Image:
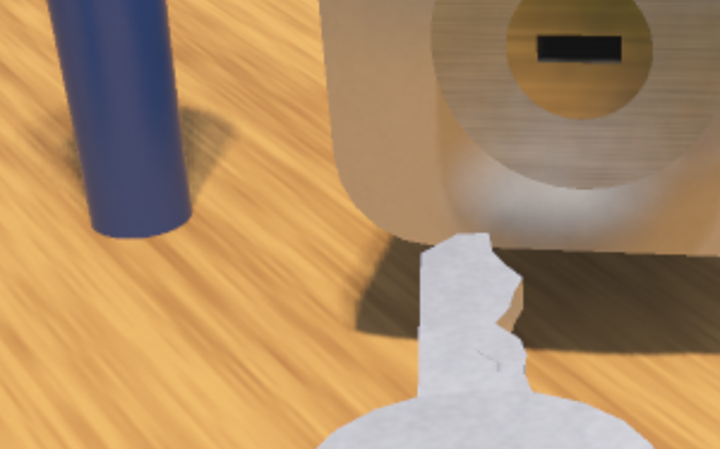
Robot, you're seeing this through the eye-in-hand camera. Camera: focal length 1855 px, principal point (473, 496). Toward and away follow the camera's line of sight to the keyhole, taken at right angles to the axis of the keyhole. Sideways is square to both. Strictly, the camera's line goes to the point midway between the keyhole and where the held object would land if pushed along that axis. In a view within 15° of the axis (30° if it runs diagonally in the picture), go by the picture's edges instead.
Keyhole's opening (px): (578, 49)
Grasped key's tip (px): (473, 248)
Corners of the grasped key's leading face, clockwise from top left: (457, 234), (488, 233), (489, 262), (458, 263)
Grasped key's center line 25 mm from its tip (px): (479, 427)
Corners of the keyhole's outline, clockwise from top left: (536, 34), (621, 35), (621, 63), (537, 61)
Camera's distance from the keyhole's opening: 17.4 cm
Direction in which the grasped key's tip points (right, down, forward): [-0.01, -0.55, 0.83]
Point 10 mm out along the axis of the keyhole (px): (562, 89)
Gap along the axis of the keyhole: 41.5 mm
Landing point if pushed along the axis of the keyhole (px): (559, 48)
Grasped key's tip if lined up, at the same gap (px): (498, 249)

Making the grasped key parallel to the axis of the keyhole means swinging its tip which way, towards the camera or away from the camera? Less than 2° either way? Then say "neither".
Towards

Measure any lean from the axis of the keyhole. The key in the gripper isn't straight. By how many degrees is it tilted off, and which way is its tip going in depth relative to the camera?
4.3°, tip away from the camera

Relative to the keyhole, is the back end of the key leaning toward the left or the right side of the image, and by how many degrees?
Toward the right side, 10.8 degrees

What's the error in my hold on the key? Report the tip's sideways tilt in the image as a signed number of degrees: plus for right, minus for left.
-10.8°

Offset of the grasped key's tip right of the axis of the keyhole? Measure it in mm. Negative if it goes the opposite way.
-1.7

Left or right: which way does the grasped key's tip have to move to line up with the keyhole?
Right

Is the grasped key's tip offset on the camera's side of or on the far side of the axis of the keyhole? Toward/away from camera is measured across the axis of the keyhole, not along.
Far side
